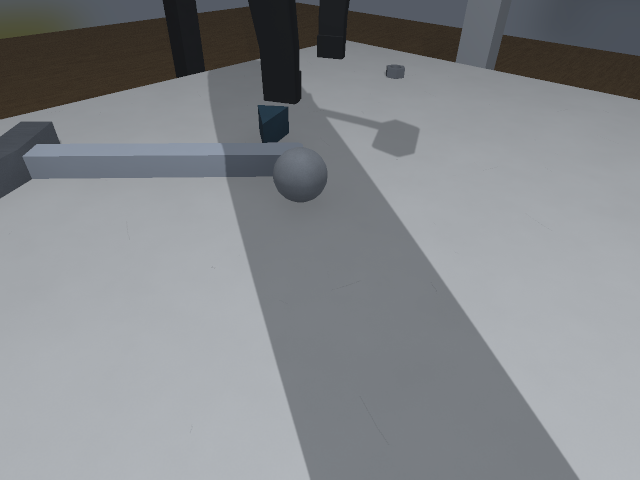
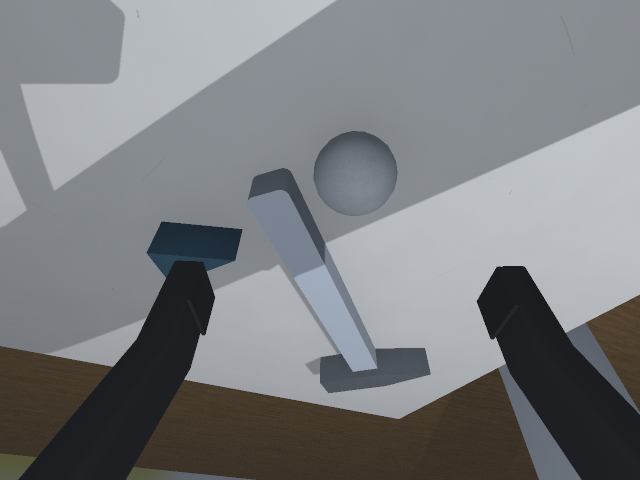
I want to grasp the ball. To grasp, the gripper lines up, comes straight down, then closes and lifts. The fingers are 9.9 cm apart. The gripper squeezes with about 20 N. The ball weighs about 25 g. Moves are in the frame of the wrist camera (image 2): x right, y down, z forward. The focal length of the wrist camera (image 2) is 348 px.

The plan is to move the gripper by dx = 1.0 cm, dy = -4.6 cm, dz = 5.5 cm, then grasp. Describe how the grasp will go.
It's held firmly, and lifts cleanly.

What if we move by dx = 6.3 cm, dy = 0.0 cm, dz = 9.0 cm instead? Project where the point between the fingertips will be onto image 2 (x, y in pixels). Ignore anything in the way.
(438, 264)

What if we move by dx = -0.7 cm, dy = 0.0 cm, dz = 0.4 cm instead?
(327, 280)

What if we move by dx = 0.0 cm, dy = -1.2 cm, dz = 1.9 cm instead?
(344, 247)

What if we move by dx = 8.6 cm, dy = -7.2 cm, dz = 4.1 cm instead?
(522, 120)
